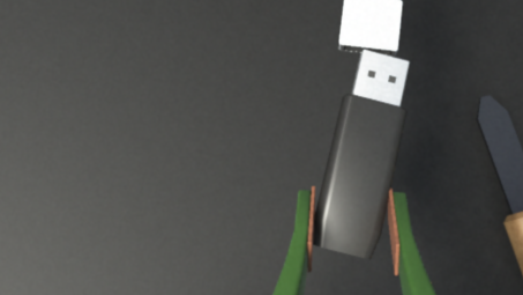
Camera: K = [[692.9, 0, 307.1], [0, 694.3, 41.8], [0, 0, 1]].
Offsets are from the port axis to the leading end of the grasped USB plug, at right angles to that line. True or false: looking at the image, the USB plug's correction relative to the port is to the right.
False

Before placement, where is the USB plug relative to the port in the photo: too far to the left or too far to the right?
It's too far to the right.

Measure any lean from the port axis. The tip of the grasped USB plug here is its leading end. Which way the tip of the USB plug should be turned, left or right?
It should be turned to the left.

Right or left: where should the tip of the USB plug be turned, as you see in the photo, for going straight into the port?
left

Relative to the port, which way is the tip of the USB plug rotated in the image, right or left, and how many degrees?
Right, 6 degrees
